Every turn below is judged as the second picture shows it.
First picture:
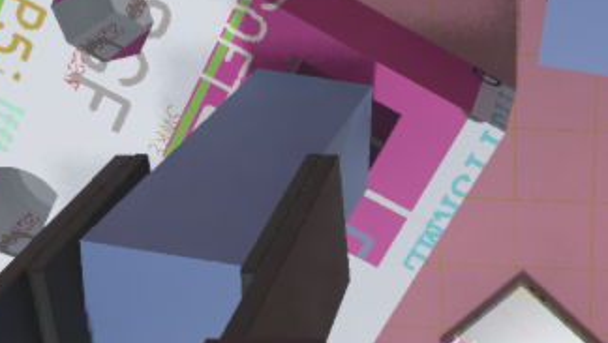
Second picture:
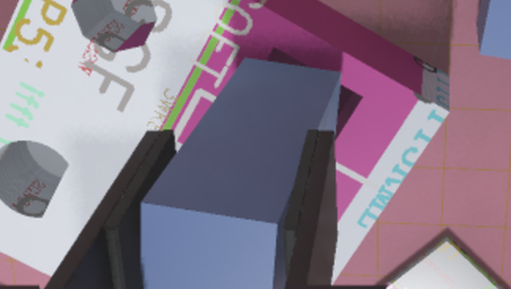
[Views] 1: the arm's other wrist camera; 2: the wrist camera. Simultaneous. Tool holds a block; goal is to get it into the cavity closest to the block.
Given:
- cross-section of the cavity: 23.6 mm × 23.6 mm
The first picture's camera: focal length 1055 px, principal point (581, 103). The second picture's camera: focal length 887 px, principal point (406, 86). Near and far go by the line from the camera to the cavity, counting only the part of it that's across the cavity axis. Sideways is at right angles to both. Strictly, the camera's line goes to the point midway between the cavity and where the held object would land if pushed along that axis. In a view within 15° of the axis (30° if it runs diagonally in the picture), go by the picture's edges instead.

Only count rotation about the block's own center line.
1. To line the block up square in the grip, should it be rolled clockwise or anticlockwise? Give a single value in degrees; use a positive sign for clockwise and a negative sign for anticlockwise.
-7

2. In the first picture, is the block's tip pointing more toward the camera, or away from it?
away

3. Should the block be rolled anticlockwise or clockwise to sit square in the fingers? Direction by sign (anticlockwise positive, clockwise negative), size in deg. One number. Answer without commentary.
7
